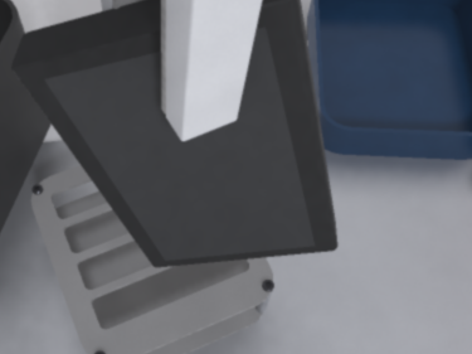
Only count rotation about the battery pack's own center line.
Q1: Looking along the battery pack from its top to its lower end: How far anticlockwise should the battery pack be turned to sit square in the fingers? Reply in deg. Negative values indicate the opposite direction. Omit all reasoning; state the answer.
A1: +29
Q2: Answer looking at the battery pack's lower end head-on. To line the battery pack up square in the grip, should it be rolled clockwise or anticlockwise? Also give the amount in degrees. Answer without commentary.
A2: 29° clockwise
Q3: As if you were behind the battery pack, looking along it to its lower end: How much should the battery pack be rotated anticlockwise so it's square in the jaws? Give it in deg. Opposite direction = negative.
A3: +29
